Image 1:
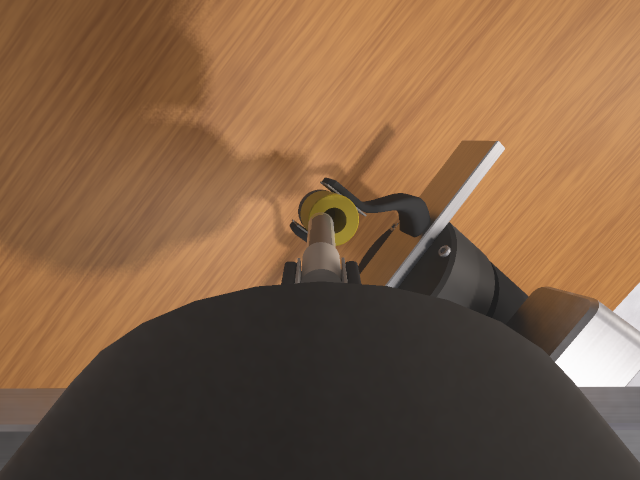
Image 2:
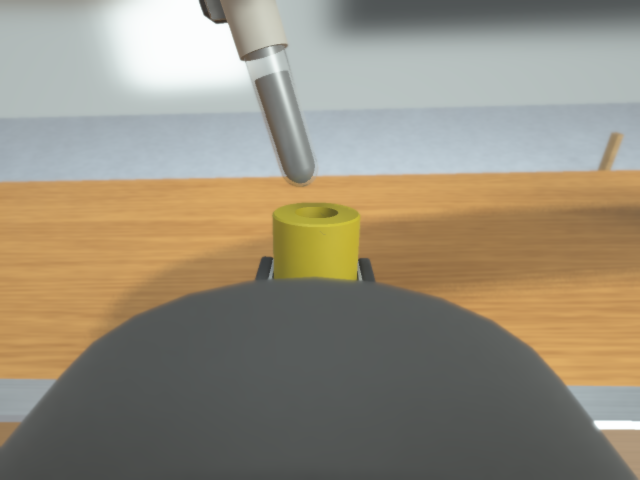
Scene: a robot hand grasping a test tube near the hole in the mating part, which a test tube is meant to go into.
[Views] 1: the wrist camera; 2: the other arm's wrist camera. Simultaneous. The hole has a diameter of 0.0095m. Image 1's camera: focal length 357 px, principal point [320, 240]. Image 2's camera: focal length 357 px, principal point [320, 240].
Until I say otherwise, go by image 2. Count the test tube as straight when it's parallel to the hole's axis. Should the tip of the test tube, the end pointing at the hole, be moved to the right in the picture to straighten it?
No

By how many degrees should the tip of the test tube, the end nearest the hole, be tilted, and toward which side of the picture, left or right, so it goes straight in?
17° to the left

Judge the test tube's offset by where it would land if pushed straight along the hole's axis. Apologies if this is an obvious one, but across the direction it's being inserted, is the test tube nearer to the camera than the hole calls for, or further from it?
further

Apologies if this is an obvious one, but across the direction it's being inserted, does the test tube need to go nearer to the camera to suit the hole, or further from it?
nearer

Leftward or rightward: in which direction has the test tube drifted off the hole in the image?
Leftward
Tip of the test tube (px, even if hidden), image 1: [320, 220]
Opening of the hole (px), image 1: [333, 220]
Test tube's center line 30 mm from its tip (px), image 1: [321, 262]
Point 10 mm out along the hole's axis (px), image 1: [340, 225]
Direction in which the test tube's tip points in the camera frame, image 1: [0.00, -0.43, 0.90]
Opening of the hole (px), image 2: [316, 212]
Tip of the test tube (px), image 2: [304, 185]
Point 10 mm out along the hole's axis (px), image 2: [317, 165]
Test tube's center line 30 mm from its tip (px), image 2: [260, 41]
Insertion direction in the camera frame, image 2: [-0.02, 0.94, 0.33]
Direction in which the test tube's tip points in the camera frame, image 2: [0.28, 0.90, 0.32]
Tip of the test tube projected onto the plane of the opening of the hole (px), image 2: [304, 206]
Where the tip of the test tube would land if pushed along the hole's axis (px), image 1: [318, 218]
